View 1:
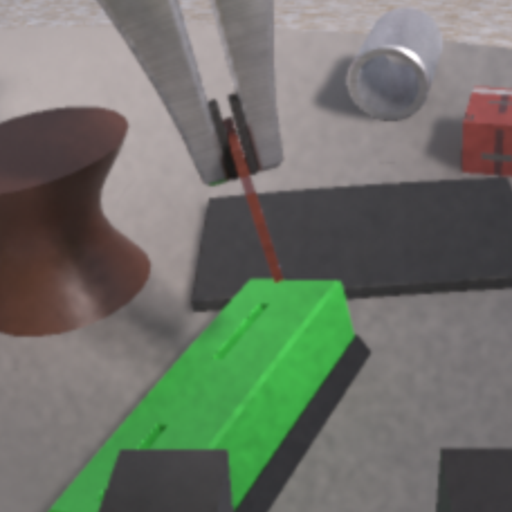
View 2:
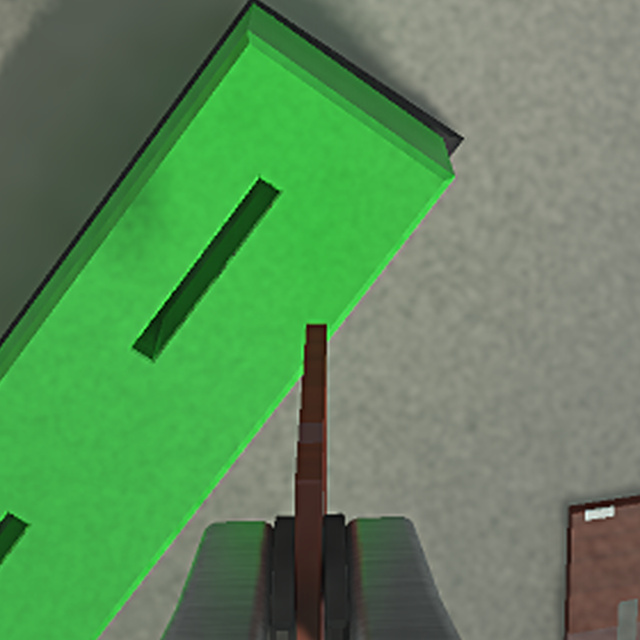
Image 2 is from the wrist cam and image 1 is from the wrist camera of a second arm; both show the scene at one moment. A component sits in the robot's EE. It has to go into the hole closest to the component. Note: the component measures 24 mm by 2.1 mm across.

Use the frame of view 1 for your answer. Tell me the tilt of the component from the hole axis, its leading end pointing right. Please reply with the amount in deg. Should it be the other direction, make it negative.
1

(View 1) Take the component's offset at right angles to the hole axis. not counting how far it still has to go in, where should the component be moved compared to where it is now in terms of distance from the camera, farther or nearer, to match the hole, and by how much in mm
farther, 10.3 mm

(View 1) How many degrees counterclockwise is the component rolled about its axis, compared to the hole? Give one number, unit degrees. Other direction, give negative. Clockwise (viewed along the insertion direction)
36

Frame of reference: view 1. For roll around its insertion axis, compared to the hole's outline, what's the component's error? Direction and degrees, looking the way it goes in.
Counterclockwise 36°
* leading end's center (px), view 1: (272, 259)
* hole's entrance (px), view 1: (241, 329)
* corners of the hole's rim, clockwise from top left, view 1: (260, 303), (269, 303), (222, 359), (212, 358)
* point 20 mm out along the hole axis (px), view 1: (218, 260)
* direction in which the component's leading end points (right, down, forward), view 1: [0.22, 0.76, 0.62]
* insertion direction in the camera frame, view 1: [0.20, 0.77, 0.61]
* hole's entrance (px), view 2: (204, 270)
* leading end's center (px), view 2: (316, 433)
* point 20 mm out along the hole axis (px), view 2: (191, 340)
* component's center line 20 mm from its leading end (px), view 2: (311, 536)
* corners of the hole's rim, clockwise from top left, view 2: (259, 177), (280, 191), (152, 361), (130, 348)
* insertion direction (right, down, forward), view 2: [-0.12, -0.27, 0.95]
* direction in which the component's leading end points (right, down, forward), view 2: [-0.10, -0.28, 0.95]
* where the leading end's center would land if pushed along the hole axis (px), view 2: (315, 351)
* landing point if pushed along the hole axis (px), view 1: (294, 334)

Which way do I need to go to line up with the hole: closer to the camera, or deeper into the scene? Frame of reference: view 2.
Closer to the camera.

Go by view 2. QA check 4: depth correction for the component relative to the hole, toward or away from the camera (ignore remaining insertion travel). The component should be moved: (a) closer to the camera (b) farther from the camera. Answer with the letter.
a
